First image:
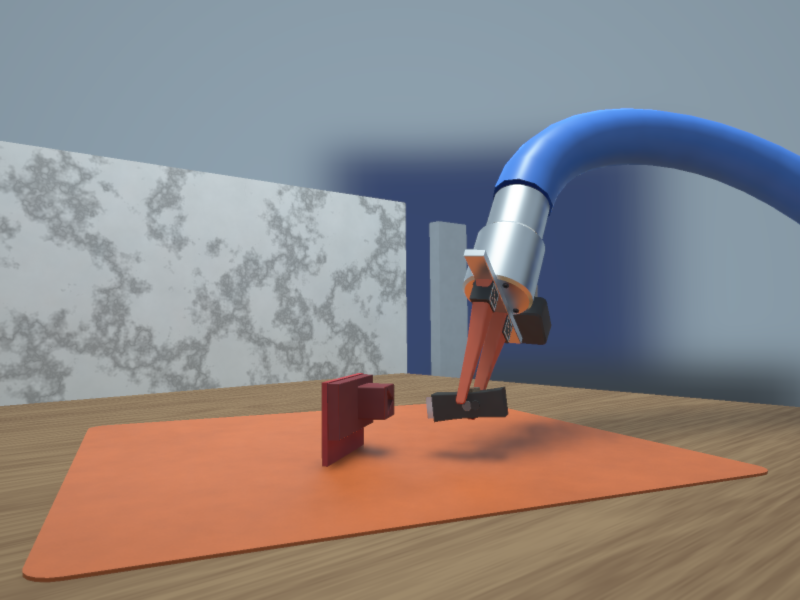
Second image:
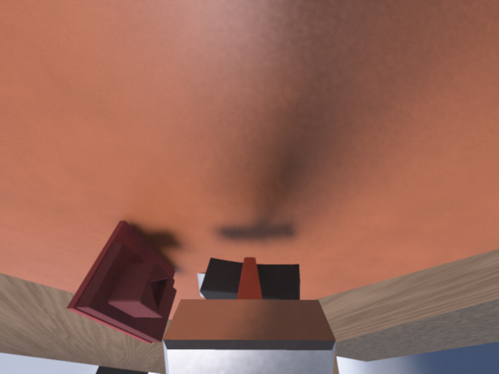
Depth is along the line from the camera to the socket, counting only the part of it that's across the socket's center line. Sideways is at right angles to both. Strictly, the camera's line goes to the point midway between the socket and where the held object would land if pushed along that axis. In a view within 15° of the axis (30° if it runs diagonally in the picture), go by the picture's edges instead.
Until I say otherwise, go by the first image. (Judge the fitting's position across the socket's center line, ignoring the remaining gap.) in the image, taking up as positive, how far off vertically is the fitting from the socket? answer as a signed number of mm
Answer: -4 mm
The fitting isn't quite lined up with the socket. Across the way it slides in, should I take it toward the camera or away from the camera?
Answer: toward
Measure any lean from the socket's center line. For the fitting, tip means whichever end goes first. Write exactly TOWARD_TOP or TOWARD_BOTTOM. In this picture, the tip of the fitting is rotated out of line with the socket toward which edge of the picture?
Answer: TOWARD_BOTTOM
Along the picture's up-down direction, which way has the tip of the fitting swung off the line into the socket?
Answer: Downward
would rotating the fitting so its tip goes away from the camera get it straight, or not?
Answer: no
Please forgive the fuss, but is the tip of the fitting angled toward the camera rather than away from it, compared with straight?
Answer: No
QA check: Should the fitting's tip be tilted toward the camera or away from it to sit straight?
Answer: The tip should be tilted 2.7° toward the camera.
